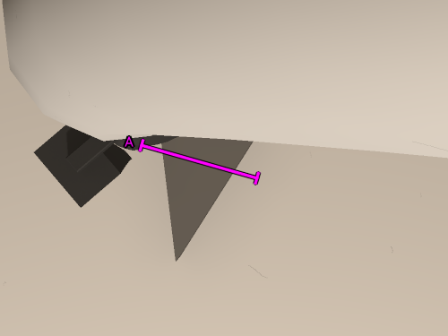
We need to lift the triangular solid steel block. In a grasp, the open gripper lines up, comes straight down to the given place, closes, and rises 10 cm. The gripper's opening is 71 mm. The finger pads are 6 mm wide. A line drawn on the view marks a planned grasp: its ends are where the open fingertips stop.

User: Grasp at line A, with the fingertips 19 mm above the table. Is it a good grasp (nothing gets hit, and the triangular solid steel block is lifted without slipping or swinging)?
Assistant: Yes
